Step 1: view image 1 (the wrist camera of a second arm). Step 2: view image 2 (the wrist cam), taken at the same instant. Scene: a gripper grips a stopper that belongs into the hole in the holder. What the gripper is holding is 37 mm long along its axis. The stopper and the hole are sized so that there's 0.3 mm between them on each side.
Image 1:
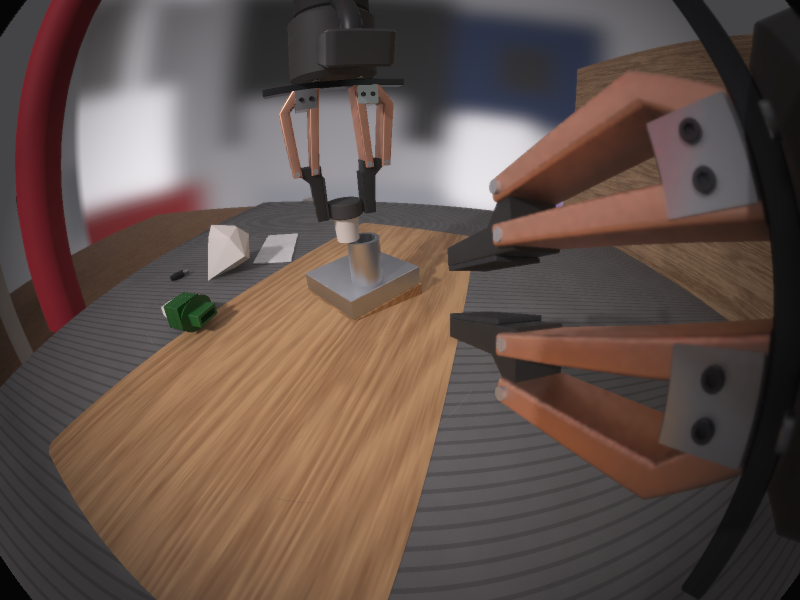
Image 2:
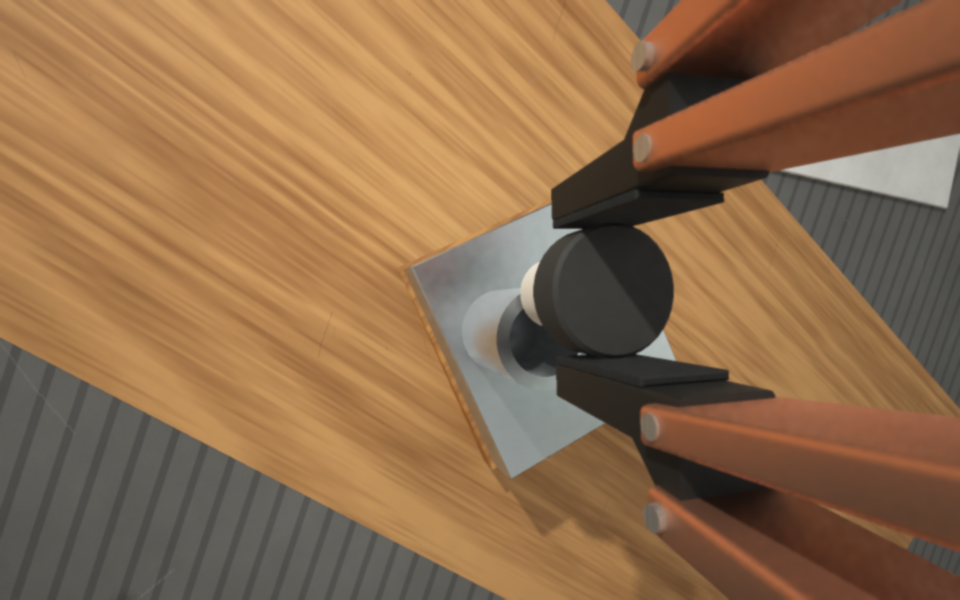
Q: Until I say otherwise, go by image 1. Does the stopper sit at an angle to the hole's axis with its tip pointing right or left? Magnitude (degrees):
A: 0°
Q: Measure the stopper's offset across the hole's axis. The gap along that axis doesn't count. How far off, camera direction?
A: 1 mm too close to the camera.
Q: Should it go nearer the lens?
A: No
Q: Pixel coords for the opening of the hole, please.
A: [362, 238]
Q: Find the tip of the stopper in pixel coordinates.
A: [348, 239]
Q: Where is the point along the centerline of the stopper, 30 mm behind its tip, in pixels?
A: [344, 208]
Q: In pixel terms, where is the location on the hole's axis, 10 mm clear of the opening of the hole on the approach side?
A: [361, 228]
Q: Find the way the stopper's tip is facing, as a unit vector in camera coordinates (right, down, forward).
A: [0.04, 0.84, 0.54]
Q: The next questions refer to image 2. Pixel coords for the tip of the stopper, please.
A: [552, 293]
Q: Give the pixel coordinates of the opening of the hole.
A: [546, 338]
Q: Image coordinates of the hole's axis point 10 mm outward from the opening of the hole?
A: [559, 340]
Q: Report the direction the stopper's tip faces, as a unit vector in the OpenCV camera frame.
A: [-0.27, 0.01, 0.96]
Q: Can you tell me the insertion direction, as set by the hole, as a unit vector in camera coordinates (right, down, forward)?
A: [-0.27, 0.01, 0.96]
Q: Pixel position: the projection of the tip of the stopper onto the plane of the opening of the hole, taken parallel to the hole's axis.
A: [550, 293]
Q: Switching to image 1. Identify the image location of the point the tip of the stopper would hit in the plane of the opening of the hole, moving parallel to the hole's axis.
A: [348, 240]
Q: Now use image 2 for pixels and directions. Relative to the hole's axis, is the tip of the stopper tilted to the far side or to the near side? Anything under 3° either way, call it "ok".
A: ok
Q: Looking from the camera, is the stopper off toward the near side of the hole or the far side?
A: Far side
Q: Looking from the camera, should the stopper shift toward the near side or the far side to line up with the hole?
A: Near side
